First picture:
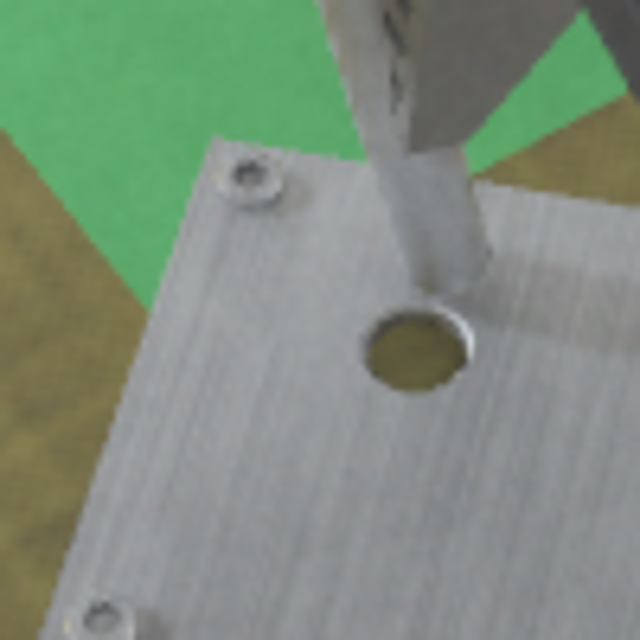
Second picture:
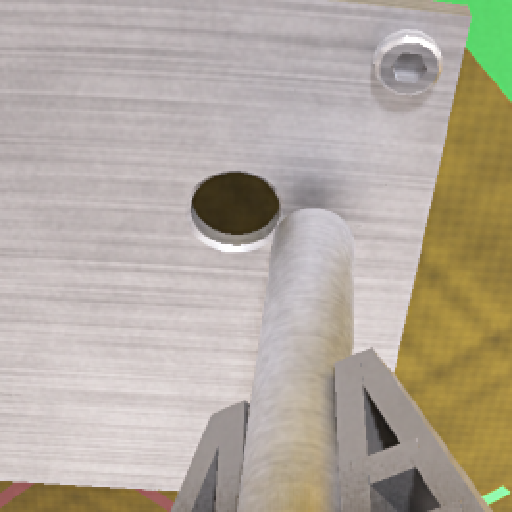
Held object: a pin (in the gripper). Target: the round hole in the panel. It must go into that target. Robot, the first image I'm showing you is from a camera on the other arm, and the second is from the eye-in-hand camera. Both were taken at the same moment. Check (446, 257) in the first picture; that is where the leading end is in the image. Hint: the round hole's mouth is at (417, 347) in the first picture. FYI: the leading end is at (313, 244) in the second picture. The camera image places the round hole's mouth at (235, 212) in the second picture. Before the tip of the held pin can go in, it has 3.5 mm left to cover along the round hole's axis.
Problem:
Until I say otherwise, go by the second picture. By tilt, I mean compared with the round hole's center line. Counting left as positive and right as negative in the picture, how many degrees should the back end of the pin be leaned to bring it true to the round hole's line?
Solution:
-4°

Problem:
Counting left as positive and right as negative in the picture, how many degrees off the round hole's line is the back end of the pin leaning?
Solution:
4°

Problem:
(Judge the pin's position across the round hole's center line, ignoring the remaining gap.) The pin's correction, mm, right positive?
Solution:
-9 mm

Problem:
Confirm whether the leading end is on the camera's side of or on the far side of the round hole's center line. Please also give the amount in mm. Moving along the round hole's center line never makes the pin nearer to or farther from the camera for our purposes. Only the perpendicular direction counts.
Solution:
Far side, 2 mm

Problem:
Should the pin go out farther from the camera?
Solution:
No

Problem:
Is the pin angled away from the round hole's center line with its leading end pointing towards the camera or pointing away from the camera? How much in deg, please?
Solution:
Away, 7°

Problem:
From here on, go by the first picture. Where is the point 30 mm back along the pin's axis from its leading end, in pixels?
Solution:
(389, 62)

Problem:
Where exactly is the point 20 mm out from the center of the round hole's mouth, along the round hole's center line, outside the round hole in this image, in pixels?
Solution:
(407, 217)

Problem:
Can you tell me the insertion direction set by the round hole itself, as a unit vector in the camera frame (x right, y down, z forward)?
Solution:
[-0.04, 0.51, 0.86]

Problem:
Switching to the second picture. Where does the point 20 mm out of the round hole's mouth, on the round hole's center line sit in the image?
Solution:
(228, 335)

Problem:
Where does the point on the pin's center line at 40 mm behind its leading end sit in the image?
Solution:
(295, 502)

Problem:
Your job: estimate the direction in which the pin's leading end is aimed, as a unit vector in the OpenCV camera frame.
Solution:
[0.01, -0.63, 0.77]

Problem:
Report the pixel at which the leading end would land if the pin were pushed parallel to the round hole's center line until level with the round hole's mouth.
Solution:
(312, 225)

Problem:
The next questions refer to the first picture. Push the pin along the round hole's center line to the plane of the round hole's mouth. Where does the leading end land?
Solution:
(447, 279)
